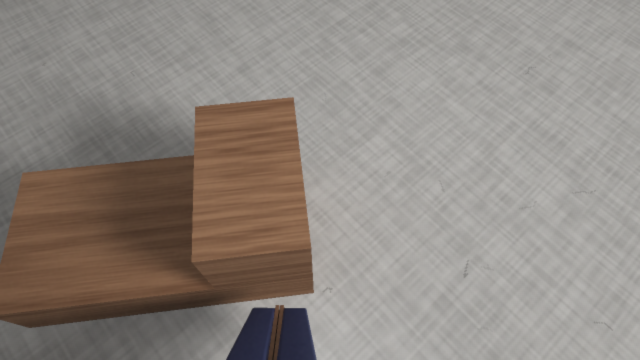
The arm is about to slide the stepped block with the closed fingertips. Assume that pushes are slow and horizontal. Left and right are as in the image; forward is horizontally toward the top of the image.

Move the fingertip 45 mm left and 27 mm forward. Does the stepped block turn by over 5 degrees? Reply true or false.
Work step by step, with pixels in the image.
The push goes from [280, 322] to [126, 224].
In the image, it goes mostly left.
The center of mass is at [190, 222]. Projected to the push's height, it's at [188, 218].
The push's line passes below the center of mass.
Pushing left, below the center of mass, turns it clockwise.
Answer: true
